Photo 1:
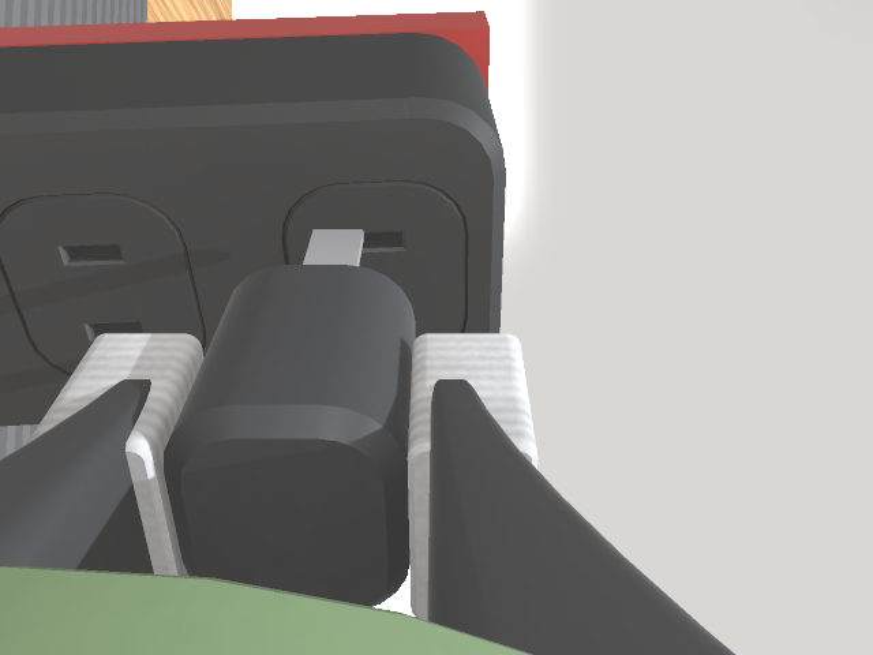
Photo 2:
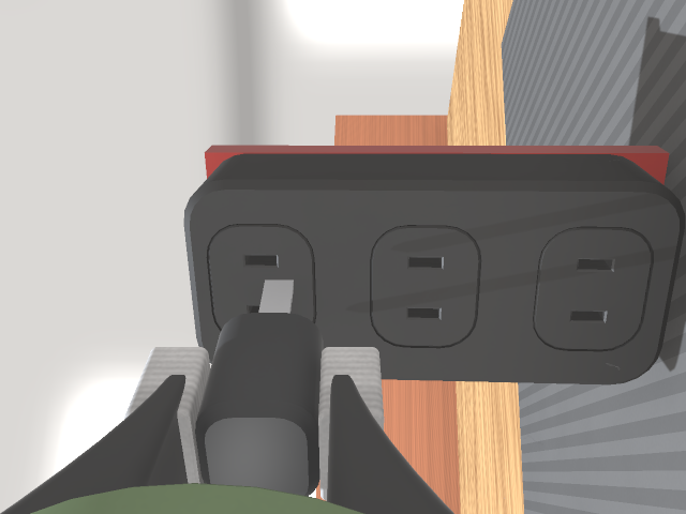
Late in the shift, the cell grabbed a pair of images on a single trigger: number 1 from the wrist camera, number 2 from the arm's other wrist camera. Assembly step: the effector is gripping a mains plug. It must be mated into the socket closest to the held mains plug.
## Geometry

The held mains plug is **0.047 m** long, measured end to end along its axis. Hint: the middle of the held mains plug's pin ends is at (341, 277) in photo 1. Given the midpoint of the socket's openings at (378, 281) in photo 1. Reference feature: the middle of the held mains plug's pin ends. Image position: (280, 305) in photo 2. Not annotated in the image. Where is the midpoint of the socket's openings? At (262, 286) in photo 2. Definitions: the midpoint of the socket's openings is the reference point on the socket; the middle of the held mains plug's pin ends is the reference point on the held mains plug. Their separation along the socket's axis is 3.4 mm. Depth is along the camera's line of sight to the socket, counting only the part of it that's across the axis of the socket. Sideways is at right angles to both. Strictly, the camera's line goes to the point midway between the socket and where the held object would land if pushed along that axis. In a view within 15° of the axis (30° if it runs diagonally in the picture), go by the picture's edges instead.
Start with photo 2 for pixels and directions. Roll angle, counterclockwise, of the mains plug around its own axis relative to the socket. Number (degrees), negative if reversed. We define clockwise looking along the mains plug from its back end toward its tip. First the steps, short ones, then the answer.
Across its tip, its midline runs from (266, 305) to (294, 305)
Matched to the socket, that would run from (267, 306) to (294, 305)
So it's rolled about 1° clockwise
Answer: -1

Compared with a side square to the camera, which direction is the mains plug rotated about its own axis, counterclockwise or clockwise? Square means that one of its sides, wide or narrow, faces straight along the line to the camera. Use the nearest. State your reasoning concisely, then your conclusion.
Across its tip, its midline runs from (266, 305) to (294, 305)
Square to the camera, that would run from (267, 304) to (294, 307)
So it's rolled about 10° counterclockwise
Answer: counterclockwise

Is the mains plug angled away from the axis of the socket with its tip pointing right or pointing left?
left

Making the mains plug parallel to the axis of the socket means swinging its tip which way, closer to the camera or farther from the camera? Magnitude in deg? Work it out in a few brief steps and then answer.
If it were straight, the mains plug would be seen about 28° from end-on
It's seen about 34° from end-on
Its back end leans 34 - 28 = 6° farther from the camera, so its tip points closer to the camera
Answer: farther, 6°

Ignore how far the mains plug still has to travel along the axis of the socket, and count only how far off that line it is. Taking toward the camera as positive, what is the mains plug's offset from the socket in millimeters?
-1.3 mm

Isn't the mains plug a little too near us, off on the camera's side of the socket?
No

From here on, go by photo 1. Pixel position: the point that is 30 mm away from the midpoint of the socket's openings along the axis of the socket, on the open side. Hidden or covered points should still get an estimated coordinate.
(380, 438)

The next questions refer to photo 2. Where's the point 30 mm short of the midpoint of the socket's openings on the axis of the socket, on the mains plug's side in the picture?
(234, 354)

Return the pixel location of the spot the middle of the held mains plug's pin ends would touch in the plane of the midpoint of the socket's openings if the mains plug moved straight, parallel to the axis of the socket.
(283, 299)

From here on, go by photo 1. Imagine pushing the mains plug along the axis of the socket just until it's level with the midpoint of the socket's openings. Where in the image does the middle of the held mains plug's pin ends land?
(342, 263)
